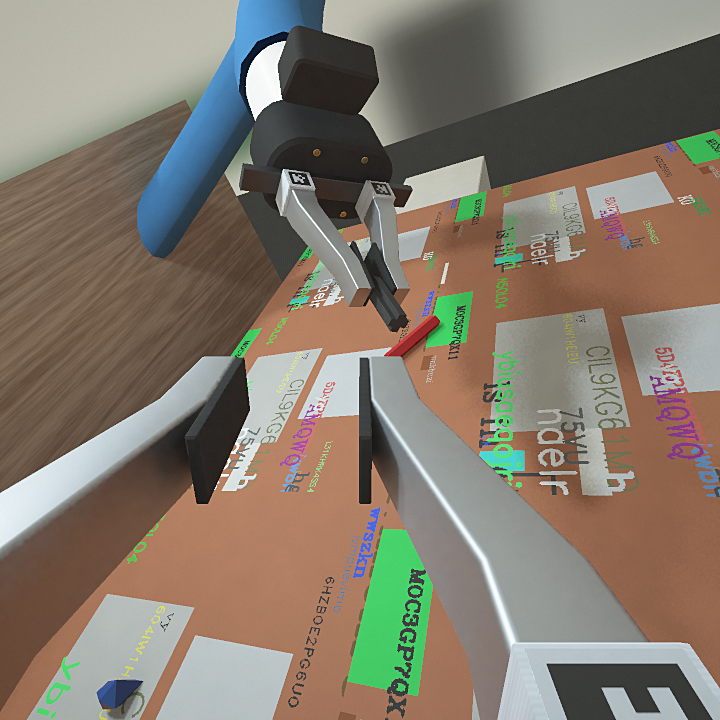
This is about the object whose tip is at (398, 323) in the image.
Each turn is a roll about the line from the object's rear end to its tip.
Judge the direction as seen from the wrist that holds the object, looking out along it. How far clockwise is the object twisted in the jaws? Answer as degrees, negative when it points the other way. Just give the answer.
-8.9
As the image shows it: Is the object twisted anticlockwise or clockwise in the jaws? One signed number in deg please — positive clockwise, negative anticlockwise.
8.9
